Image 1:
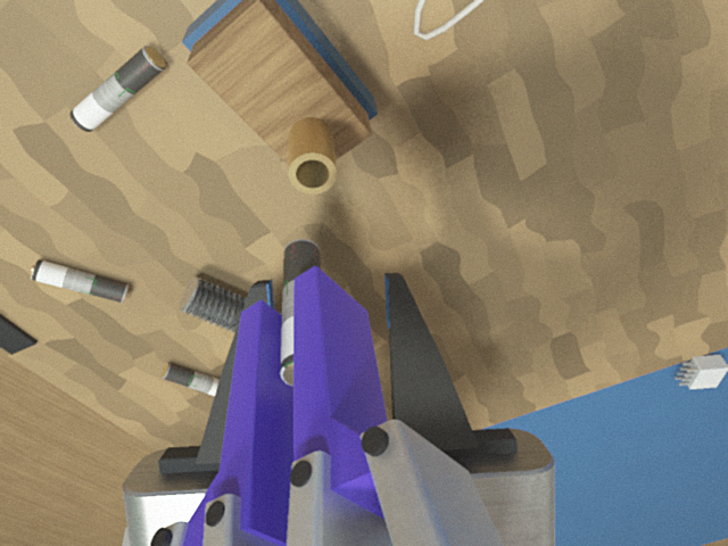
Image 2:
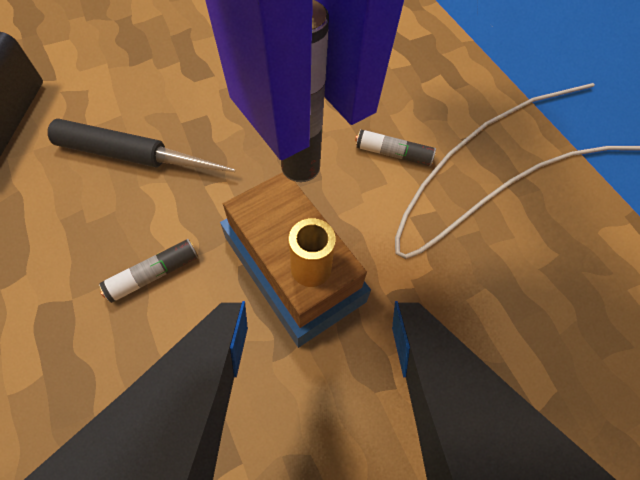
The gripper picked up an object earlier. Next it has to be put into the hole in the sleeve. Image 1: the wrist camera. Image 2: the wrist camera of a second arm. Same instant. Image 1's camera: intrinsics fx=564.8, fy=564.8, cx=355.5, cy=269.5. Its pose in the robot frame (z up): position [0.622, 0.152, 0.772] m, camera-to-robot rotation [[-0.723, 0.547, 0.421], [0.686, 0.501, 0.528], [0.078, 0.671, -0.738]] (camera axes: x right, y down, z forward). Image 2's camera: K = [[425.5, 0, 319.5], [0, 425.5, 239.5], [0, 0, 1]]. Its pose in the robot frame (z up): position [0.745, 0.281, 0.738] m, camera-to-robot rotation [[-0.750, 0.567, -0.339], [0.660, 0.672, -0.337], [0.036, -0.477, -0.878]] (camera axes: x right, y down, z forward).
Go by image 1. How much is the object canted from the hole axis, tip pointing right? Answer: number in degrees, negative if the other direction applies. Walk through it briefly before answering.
Tip at (301, 252)
10 mm back along its center line: (302, 275)
If it were straight, that would be at (302, 275)
The difference has a component of 0.0 px right
At about 3.64 px/mm, that's 0.0 / 3.64 = 0.0 mm
Its rear end leans asin(0.0 / 10) = 0° that way
=> 0
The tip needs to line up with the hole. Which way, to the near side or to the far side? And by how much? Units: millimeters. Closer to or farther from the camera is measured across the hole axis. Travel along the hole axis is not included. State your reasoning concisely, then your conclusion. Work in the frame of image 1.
Image 1: tip at (301, 252), hole at (312, 174)
Image 2: tip at (300, 167), hole at (312, 238)
Let g be the gap along the axis, d the offset away from image 1's camera, and s the offset to the right in image 1
s ≈ -3.9 mm
In image 1 it looks 22.1 mm out along the axis: 0.54 g + 0.84 d + 0.02 s = 22.1
In image 2 it looks 19.0 mm out along the axis: 0.48 g - 0.88 d - 0.04 s = 19.0
Solving: g = 40.2 mm, d = 0.5 mm
=> 0.5 mm to the near side
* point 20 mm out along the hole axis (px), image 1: (313, 208)
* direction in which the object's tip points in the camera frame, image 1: [-0.08, -0.67, 0.74]
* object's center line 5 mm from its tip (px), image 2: (300, 155)
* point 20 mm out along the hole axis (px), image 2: (313, 207)
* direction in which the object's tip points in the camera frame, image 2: [-0.04, 0.48, 0.88]
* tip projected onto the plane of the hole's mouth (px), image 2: (301, 238)
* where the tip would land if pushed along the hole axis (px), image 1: (301, 175)
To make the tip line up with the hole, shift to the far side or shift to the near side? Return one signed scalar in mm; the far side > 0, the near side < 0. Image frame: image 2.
0.3
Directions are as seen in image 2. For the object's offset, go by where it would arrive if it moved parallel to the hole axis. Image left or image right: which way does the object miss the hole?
Image left
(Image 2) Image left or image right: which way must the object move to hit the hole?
Image right
